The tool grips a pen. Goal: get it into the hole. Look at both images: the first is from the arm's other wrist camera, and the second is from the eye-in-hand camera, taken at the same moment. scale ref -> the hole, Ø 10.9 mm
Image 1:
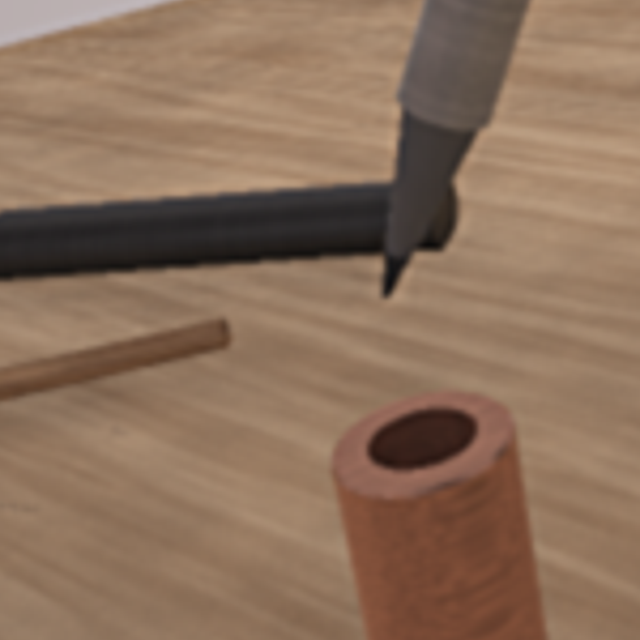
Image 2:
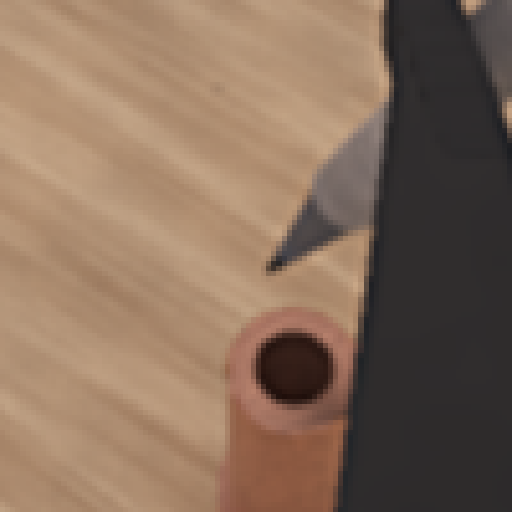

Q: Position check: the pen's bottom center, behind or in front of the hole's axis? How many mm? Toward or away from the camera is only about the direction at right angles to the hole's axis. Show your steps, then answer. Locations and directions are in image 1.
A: Image 1: bottom at (385, 296), hole at (423, 437)
Image 2: bottom at (269, 270), hole at (294, 367)
Let g be the gap along the axis, d the offset away from image 1's camera, and s the offset to the right in image 1
s ≈ -1.1 mm
In image 1 it looks 14.5 mm out along the axis: 0.86 g + 0.51 d = 14.5
In image 2 it looks 11.9 mm out along the axis: 0.41 g + 0.86 d + 0.31 s = 11.9
Solving: g = 11.7 mm, d = 8.6 mm
Answer: Behind, 8.6 mm
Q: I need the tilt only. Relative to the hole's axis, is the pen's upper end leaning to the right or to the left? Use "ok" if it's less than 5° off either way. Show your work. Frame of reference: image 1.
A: Bottom at (385, 296)
30 mm back along its center line: (470, 25)
If it were straight, that would be at (332, 9)
The difference has a component of 131.0 px to the right
At about 10.81 px/mm, that's 131.0 / 10.81 = 12.1 mm
Its upper end leans asin(12.1 / 30) = 24° that way, so its bottom points to the left
Answer: Right
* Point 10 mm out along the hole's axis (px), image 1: (406, 346)
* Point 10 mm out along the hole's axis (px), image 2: (296, 334)
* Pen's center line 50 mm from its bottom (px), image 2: (479, 68)
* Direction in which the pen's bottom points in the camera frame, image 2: [-0.43, 0.53, 0.73]
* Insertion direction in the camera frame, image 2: [-0.01, 0.60, 0.80]
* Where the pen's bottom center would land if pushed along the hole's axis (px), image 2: (268, 312)
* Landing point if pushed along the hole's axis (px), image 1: (404, 397)
